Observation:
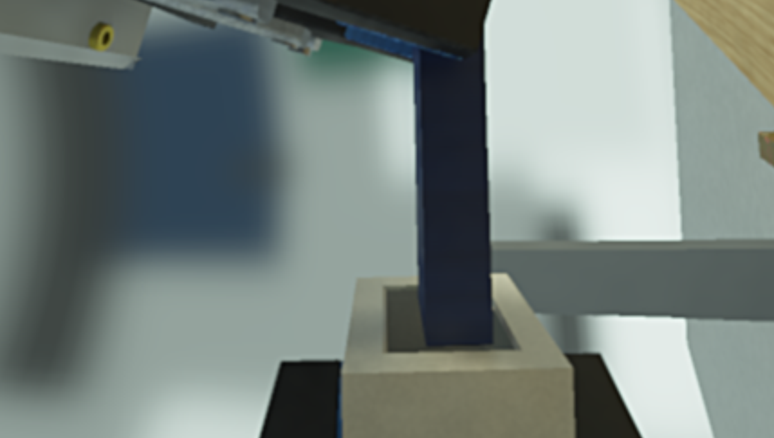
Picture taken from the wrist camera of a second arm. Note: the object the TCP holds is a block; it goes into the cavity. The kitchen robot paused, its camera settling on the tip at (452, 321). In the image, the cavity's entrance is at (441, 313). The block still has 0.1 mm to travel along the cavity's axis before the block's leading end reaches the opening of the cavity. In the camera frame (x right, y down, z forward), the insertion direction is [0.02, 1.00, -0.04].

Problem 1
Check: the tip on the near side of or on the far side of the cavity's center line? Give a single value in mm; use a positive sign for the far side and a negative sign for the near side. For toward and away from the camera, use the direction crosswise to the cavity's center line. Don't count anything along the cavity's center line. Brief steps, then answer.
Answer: Tip at (452, 321), cavity at (441, 313)
Gap along the axis ≈ 0.1 mm
Pushed straight in, it lands at (452, 322)
Its miss has a component of 9.6 px to the near side
Scale that way ≈ 2.88 px/mm
Offset = 9.6 / 2.88 = 3.3 mm
=> -3.3
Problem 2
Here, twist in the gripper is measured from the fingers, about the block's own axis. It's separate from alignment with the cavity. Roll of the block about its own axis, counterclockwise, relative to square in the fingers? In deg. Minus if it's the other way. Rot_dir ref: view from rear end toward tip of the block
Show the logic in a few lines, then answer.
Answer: Across its tip, its midline runs from (421, 322) to (482, 320)
Square in the fingers, that would run from (421, 322) to (482, 320)
So it's rolled about 0°
=> 0
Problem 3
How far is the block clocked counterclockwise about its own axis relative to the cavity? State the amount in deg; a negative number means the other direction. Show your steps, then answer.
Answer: Across its tip, its midline runs from (421, 322) to (482, 320)
Matched to the cavity, that would run from (421, 322) to (482, 320)
So it's rolled about 0°
=> 0
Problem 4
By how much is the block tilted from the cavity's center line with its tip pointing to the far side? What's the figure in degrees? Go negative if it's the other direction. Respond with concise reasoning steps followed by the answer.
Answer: If it were straight, the block would be seen about 68° from end-on
It's seen about 68° from end-on
Its rear end leans 68 - 68 = 0°
=> 0
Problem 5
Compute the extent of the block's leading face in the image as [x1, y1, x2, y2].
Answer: [418, 300, 494, 348]
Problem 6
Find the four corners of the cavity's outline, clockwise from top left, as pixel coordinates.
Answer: (385, 286), (482, 284), (516, 348), (386, 351)
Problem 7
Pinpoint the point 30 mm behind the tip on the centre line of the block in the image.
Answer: (446, 101)
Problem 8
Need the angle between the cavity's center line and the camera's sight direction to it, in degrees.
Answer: 69 degrees
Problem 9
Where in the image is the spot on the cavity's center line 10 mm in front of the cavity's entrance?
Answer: (440, 242)
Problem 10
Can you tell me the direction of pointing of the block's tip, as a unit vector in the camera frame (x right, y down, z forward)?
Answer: [0.02, 1.00, -0.04]
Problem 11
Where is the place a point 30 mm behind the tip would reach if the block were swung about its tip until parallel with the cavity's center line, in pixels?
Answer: (446, 101)
